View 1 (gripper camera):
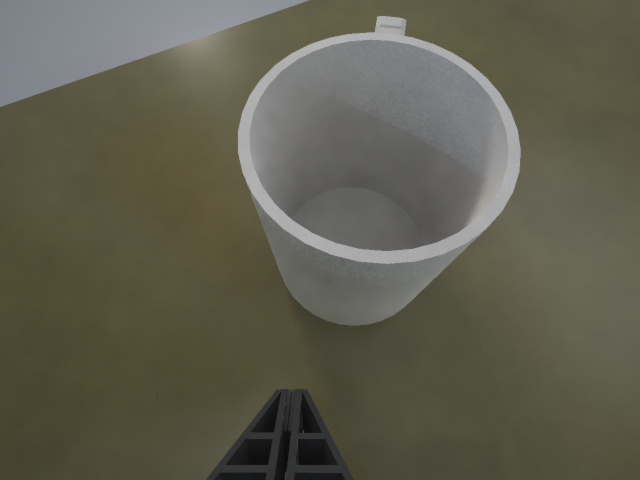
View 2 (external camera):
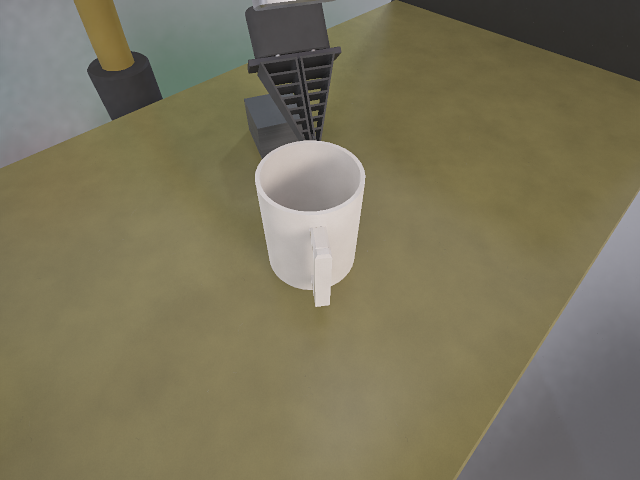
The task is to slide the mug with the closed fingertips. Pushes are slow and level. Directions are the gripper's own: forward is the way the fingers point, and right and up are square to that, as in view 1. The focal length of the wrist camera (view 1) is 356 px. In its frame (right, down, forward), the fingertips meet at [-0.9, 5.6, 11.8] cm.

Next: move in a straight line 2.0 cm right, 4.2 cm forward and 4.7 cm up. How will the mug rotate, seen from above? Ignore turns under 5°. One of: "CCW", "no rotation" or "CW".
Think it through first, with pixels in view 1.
The push goes from [292, 408] to [347, 234].
In view 1, it goes mostly up.
The center of mass is at [360, 204]. Projected to the push's height, it's at [364, 187].
The push's line passes through the center of mass.
Pushing up, through the center of mass, slides it with almost no turn.
Answer: no rotation
